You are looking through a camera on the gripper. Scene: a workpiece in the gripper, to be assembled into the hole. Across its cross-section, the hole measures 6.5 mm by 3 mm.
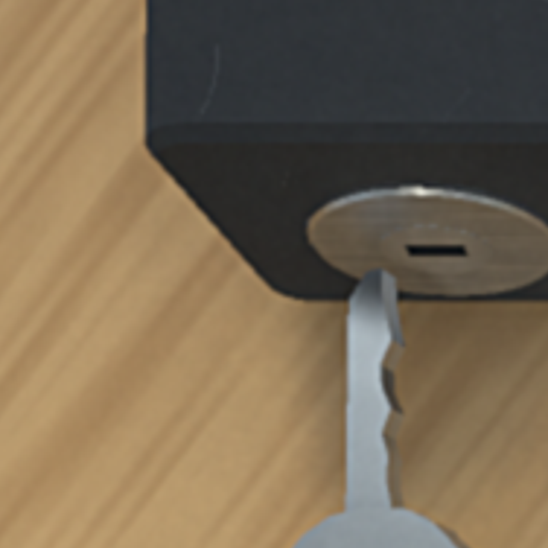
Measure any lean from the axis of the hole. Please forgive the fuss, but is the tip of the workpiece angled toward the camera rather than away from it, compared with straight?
No
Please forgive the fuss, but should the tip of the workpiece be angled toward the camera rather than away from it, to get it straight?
Yes
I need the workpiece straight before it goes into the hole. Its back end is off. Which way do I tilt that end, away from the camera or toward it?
Away from the camera.
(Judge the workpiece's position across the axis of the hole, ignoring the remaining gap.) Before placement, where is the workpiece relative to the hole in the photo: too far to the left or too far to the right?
It's too far to the left.
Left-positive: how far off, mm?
6.0 mm
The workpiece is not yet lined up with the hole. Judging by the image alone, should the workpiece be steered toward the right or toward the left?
Toward the right
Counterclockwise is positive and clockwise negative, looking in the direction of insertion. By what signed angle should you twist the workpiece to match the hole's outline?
-21.8°
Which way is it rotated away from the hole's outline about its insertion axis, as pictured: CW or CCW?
CCW
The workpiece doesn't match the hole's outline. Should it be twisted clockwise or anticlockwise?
clockwise
